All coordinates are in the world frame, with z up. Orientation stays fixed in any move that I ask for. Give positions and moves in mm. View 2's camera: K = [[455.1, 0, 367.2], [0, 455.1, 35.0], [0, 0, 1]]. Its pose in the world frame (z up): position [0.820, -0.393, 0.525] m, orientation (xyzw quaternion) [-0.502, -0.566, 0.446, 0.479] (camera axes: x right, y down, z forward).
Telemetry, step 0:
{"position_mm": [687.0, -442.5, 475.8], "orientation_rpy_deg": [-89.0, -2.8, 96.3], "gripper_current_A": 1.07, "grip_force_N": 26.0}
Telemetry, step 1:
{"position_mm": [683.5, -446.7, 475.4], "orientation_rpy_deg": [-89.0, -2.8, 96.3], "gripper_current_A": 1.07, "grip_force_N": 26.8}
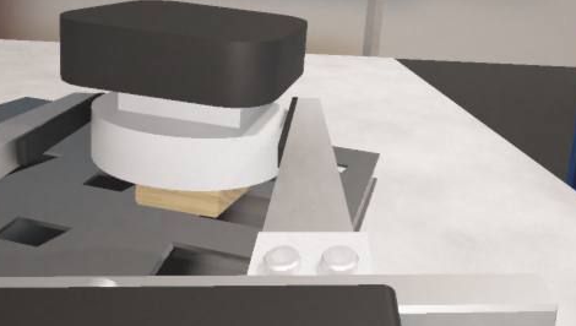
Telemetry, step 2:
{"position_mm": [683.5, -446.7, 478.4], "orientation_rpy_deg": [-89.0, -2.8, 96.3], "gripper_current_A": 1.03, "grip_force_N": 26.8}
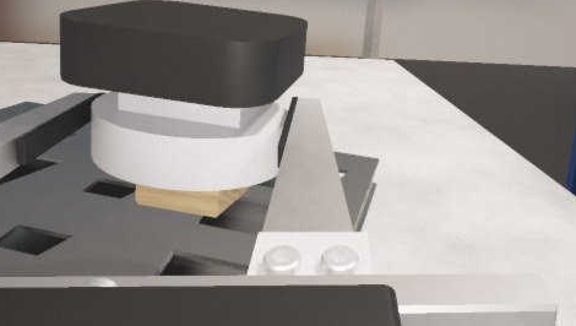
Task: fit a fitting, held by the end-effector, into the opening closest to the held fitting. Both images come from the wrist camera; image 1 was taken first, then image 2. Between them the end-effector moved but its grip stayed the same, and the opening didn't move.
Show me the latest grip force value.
26.8 N

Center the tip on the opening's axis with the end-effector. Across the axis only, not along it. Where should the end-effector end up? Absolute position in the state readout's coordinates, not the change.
[684.1, -441.4, 478.4]

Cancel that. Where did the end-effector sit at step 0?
[687.0, -442.5, 475.8]
